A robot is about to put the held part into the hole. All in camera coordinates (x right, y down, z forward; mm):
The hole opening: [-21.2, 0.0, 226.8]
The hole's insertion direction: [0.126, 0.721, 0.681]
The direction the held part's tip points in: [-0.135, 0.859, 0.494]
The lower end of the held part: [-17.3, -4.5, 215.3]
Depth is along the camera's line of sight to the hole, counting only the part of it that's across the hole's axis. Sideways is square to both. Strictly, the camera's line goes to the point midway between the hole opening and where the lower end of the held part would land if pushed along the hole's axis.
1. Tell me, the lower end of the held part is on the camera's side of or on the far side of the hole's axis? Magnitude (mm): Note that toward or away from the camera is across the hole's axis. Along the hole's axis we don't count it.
6.4 mm to the camera's side

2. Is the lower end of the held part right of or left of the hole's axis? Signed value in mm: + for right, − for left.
3.9

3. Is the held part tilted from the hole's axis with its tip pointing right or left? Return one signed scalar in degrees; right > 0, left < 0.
-18

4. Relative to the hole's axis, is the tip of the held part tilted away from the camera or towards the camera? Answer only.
Towards
